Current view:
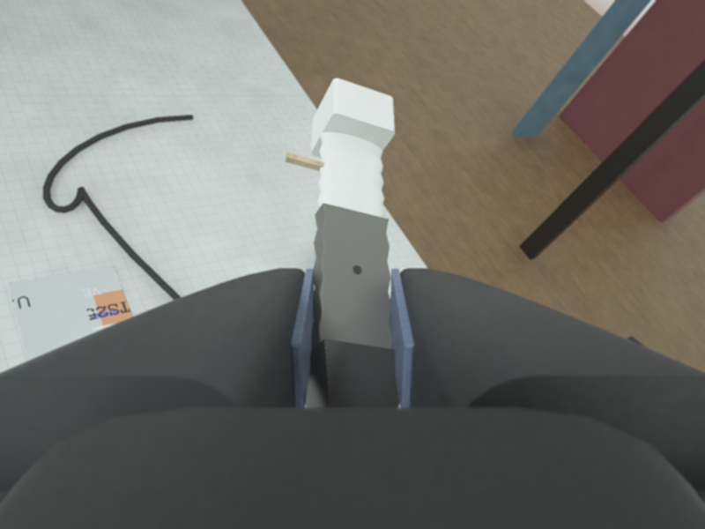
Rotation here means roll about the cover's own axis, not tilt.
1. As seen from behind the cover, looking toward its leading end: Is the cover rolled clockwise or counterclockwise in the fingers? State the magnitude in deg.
24 degrees clockwise
